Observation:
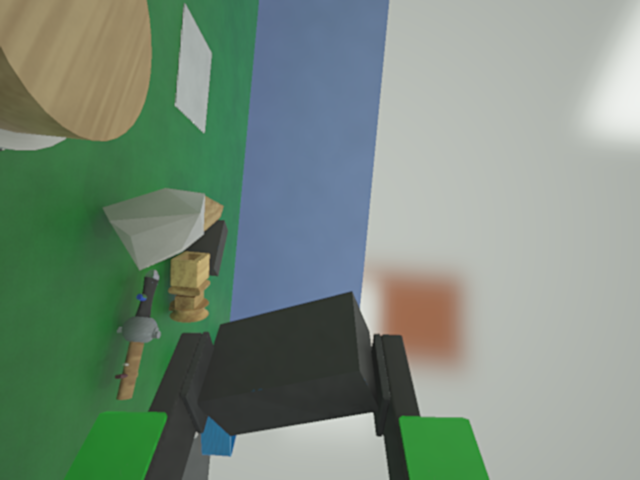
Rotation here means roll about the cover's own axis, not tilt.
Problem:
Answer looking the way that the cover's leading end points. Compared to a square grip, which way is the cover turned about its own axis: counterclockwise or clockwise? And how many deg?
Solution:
20° counterclockwise
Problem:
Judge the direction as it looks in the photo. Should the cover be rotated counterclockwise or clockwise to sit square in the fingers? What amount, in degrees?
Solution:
20° clockwise
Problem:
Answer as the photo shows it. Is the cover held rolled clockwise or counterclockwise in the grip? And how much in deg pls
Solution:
20° counterclockwise
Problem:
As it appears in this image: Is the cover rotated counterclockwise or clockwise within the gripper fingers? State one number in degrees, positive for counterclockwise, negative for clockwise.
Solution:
20
